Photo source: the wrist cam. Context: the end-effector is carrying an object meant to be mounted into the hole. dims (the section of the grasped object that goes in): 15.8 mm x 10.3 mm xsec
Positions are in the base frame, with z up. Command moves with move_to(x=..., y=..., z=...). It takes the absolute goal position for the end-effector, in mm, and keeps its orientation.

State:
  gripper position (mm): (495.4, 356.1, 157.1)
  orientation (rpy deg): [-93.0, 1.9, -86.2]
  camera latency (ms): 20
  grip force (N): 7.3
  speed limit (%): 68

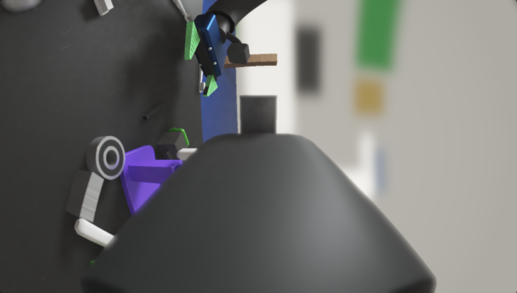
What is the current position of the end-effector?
(495.4, 356.1, 157.1)

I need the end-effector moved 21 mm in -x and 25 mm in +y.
move_to(x=474.4, y=381.1, z=157.1)
